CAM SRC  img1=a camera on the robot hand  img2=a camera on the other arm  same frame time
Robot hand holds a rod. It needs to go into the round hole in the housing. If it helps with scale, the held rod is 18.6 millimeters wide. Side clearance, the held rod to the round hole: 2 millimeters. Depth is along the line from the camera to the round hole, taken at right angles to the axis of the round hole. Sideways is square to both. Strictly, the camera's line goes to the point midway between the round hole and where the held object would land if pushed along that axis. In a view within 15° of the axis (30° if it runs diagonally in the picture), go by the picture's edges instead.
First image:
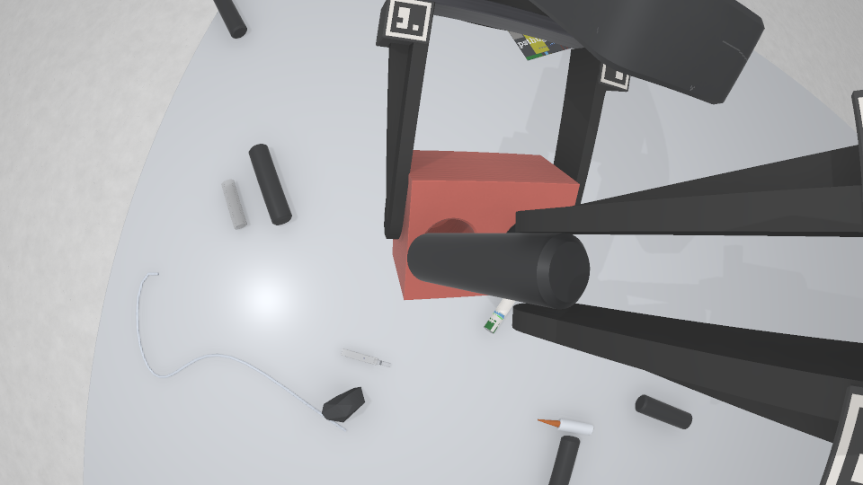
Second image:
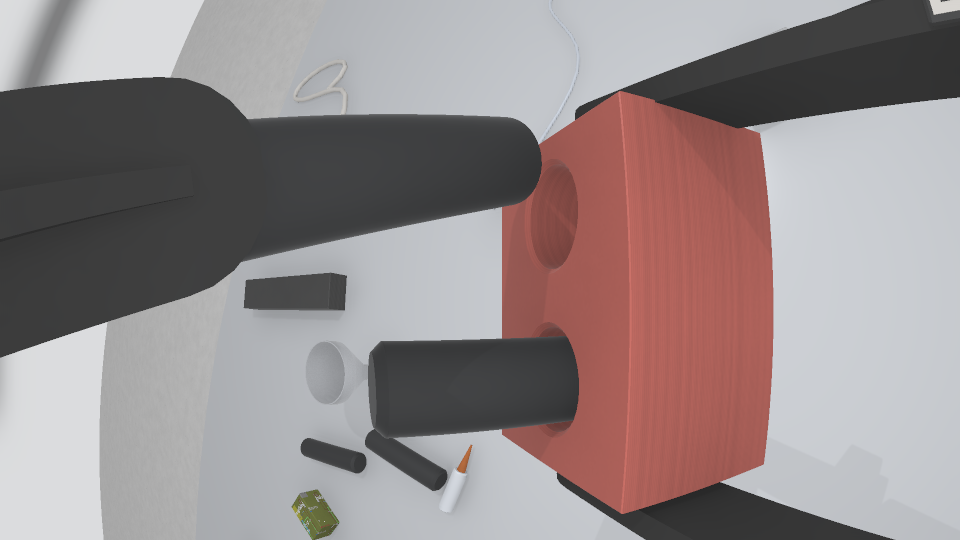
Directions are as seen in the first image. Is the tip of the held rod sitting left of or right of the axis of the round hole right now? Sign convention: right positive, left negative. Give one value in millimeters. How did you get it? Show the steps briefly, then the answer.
Leading end at [426, 257], round hole at [450, 245]
Gap along the axis ≈ 8.5 mm
Pushed straight in, it lands at [422, 246]
Its miss has a component of 25.5 px left
Scale that way ≈ 2.48 px/mm
Offset = 25.5 / 2.48 = 10.3 mm
Answer: -10.3
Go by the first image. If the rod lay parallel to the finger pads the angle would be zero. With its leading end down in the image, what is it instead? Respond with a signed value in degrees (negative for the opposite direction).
0
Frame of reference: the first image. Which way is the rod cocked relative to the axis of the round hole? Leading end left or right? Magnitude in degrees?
26 degrees left
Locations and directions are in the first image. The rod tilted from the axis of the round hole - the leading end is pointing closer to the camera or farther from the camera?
Farther
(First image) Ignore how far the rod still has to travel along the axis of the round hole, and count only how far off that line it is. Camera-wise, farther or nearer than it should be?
Nearer
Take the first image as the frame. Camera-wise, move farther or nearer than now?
Farther
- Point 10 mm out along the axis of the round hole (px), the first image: [456, 258]
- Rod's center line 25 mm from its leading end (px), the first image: [461, 261]
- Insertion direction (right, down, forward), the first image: [-0.21, -0.48, 0.85]
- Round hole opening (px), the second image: [548, 216]
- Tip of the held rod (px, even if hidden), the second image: [510, 161]
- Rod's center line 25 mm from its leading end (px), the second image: [421, 168]
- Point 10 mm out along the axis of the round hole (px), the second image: [504, 213]
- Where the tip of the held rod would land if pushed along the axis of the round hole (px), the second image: [546, 165]
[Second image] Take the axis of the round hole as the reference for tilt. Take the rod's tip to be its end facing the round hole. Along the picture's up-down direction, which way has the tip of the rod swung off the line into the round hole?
Upward
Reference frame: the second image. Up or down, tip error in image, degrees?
Up 8°
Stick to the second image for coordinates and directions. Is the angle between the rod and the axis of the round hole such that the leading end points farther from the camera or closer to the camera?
Farther
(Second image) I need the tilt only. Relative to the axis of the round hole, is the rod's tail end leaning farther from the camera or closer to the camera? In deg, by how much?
30 degrees closer
